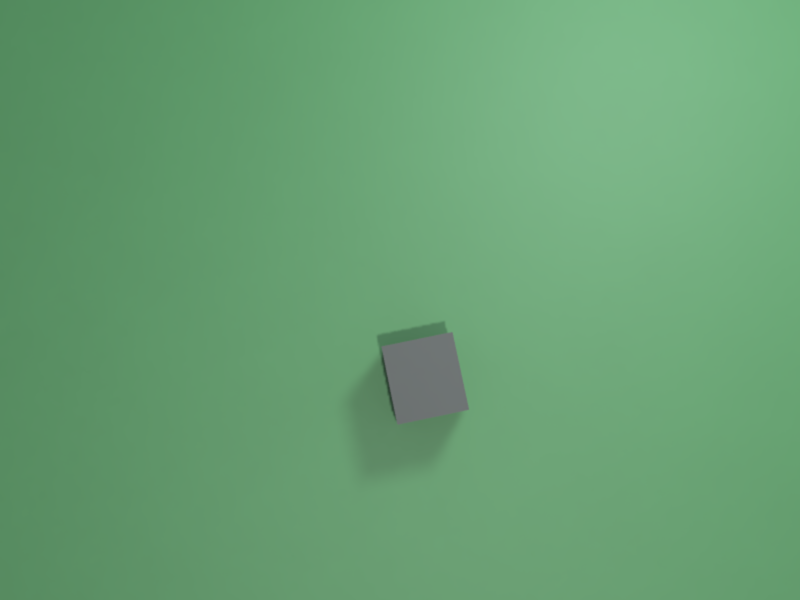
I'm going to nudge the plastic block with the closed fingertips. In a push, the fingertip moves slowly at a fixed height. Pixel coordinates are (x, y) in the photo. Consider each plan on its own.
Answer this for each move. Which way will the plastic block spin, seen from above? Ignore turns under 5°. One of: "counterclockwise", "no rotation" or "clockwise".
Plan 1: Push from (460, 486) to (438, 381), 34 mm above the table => counterclockwise
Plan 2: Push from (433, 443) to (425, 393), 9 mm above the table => no rotation
